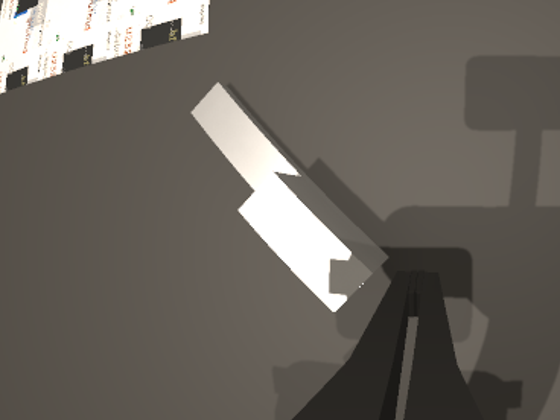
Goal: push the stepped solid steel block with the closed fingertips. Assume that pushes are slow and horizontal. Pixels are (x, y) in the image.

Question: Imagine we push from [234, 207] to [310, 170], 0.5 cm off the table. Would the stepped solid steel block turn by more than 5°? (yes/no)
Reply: yes
